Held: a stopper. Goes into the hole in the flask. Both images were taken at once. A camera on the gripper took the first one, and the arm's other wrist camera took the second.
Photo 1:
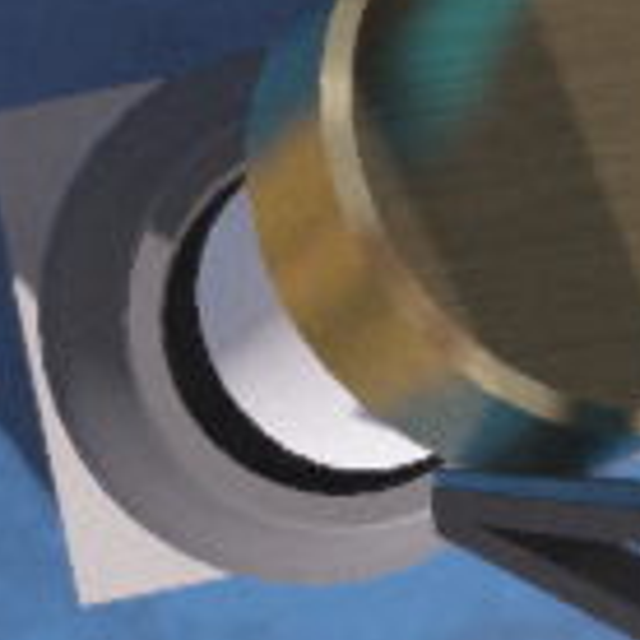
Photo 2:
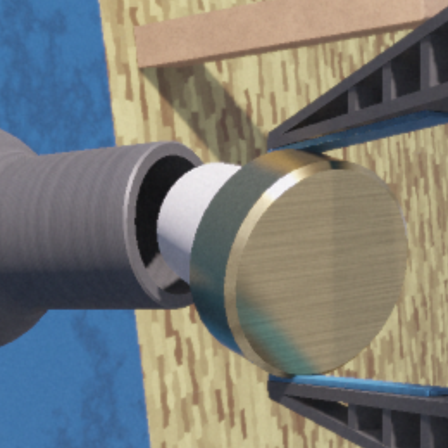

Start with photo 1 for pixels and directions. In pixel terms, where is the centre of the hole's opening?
[341, 314]
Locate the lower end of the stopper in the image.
[347, 311]
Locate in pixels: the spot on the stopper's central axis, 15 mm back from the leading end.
[472, 226]
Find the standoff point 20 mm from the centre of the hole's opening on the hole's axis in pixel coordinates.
[361, 315]
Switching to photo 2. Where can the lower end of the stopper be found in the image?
[210, 224]
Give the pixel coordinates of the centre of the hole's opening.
[177, 225]
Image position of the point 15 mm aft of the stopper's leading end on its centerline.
[266, 248]
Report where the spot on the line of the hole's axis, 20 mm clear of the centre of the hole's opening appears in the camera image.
[292, 218]
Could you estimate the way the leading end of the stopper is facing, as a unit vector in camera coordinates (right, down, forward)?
[-0.49, -0.29, 0.82]
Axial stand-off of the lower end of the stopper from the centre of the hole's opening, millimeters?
6.1 mm
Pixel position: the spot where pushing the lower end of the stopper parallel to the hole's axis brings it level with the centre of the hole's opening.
[177, 226]
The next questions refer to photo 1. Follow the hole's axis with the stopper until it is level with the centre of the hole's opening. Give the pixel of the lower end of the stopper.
[341, 311]
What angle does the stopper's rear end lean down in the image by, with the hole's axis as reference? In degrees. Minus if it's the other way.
-17
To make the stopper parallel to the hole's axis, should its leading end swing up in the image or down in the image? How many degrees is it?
17° up
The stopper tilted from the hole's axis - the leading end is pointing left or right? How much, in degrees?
23° left
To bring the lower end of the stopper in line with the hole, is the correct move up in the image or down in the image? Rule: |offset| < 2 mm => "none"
none
